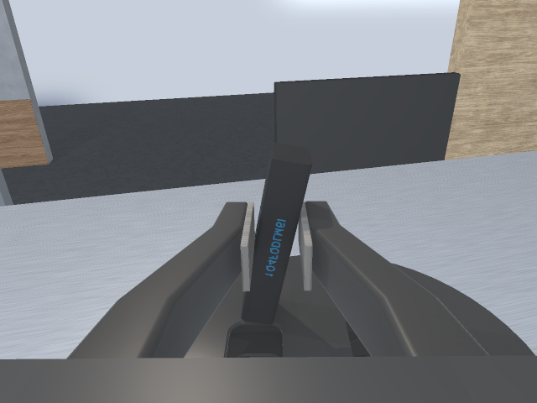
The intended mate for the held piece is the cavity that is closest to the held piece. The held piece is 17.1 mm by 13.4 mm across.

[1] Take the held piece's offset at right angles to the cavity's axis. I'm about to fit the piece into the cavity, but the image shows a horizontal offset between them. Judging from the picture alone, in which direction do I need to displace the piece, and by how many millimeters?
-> Left, 1.9 mm.
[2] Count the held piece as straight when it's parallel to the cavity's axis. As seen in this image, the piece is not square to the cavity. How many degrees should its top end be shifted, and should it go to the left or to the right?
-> 11 degrees, to the left
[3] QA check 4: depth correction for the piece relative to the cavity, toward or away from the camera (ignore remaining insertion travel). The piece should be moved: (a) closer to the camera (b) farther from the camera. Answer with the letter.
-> a
